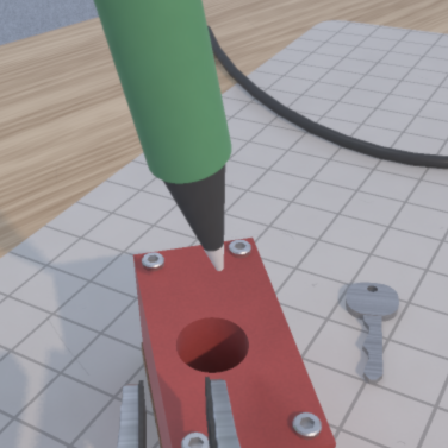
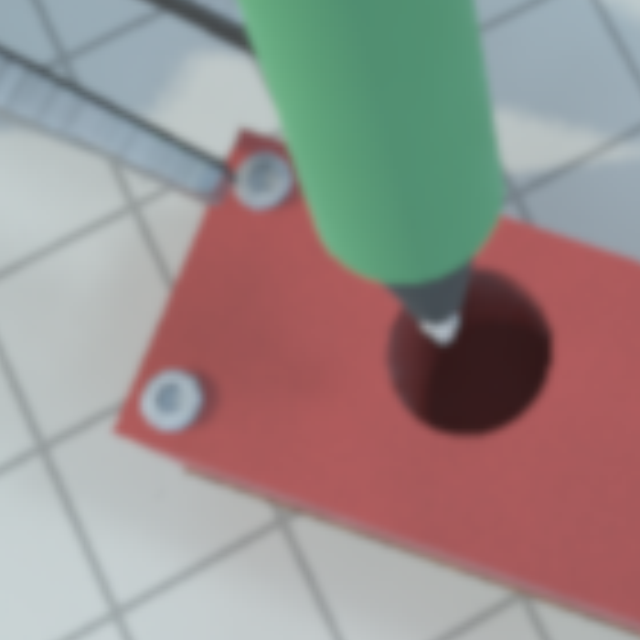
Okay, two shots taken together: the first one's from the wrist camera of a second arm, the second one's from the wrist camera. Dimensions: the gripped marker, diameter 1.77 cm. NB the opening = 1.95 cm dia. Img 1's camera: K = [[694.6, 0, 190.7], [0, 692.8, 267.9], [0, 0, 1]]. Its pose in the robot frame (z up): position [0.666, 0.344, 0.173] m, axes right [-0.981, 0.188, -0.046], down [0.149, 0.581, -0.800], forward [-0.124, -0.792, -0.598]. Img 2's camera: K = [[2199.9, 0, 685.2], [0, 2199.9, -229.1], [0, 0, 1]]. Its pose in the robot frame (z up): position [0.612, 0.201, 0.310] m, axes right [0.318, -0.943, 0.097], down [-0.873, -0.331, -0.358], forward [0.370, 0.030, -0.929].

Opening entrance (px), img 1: x=212, y=344
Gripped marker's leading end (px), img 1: x=219, y=268
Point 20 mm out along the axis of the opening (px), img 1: x=212, y=291
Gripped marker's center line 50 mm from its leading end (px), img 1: x=174, y=96
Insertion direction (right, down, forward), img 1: [0.03, 0.73, 0.68]
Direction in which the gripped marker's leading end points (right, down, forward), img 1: [0.20, 0.65, 0.73]
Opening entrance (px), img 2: x=470, y=350
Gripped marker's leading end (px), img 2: x=443, y=332
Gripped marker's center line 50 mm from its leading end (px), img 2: x=391, y=125
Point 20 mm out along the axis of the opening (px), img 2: x=452, y=323
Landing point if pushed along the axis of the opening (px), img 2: x=468, y=369
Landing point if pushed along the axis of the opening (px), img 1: x=219, y=341
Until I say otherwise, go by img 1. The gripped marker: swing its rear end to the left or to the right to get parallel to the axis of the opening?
Right
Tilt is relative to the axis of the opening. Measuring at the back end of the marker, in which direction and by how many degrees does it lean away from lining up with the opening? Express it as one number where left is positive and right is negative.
+10°
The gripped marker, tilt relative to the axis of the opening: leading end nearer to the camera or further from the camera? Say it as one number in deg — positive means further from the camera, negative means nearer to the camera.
6
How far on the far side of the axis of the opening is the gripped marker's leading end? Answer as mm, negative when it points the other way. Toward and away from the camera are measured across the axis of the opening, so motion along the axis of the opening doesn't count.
1.0
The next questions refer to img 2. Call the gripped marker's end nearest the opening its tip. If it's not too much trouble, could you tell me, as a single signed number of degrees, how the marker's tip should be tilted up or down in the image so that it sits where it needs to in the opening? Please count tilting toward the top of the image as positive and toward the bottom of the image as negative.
+12°
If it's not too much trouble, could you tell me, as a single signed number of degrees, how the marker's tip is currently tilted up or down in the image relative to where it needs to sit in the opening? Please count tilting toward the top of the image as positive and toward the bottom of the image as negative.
-12°
